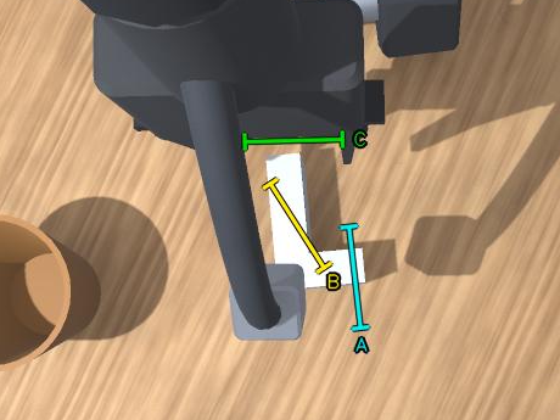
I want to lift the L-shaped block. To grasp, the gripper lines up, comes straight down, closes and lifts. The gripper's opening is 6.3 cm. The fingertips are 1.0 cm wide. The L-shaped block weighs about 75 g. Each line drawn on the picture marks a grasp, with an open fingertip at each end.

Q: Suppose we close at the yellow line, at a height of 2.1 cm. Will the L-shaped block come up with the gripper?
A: No.
